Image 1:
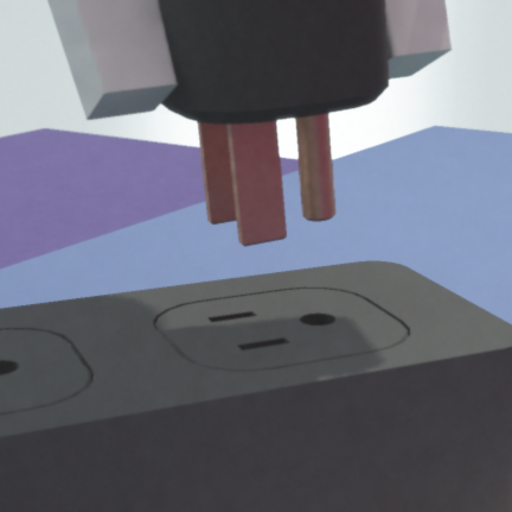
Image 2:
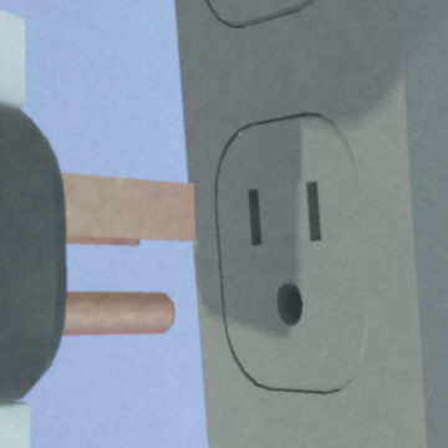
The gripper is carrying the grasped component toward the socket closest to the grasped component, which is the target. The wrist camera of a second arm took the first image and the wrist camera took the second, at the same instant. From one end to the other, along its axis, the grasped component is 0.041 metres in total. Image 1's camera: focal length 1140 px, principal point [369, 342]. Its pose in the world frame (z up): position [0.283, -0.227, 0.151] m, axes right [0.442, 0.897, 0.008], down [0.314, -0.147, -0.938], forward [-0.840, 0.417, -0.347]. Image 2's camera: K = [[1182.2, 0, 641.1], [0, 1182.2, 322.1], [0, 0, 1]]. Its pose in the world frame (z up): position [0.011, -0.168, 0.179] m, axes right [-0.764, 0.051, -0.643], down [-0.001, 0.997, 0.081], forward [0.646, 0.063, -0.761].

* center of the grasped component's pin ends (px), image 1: [280, 224]
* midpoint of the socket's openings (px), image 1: [280, 324]
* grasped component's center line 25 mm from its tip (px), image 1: [265, 40]
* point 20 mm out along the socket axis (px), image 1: [278, 188]
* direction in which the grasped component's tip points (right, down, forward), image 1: [0.05, 0.93, 0.37]
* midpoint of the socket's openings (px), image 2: [286, 256]
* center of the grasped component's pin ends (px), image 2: [165, 261]
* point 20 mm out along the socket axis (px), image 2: [128, 263]
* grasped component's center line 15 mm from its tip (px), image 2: [28, 257]
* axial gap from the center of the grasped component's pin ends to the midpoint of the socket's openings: 15.1 mm
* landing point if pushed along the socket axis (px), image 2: [281, 256]
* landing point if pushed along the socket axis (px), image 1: [282, 327]
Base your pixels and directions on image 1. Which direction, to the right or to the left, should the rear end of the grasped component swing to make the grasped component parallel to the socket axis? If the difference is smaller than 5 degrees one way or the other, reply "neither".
neither
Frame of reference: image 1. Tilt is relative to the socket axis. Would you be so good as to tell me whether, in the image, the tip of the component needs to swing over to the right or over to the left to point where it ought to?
It needs to swing 4° over to the left.
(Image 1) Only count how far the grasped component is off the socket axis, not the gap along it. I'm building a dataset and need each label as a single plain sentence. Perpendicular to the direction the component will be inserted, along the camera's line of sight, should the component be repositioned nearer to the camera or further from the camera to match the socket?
It should be repositioned further from the camera.
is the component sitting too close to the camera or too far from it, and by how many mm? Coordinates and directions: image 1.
too close to the camera, 0.9 mm
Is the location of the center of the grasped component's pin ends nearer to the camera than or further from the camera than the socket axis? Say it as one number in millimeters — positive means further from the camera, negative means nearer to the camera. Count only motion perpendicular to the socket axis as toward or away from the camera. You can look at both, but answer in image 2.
1.0
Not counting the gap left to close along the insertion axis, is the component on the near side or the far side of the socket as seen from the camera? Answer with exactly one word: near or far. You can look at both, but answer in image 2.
far
